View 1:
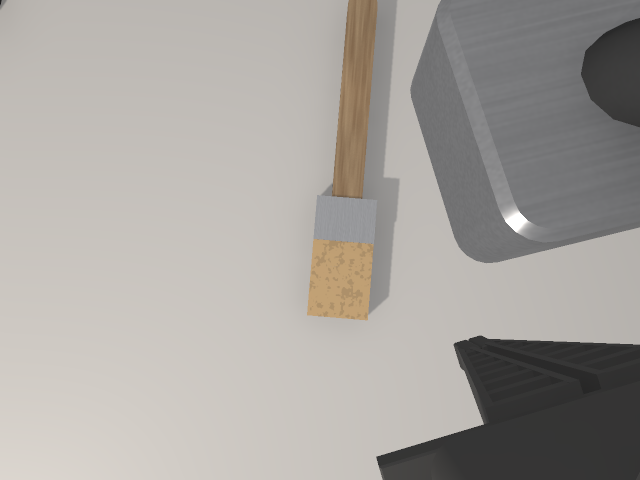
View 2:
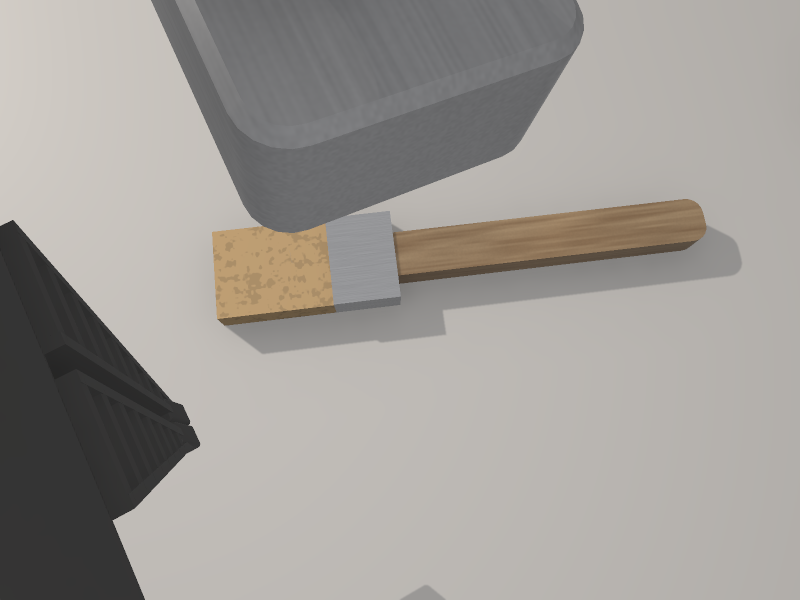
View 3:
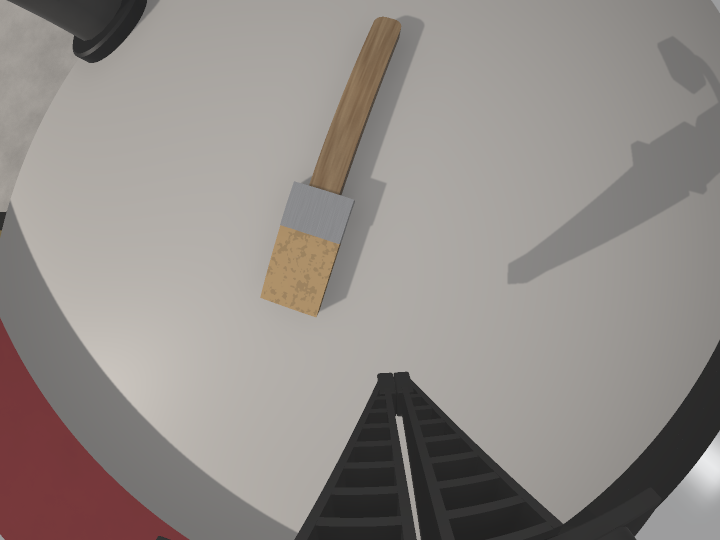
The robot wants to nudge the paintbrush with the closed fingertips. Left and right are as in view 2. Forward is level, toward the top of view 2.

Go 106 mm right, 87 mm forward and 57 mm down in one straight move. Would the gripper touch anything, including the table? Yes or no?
Yes
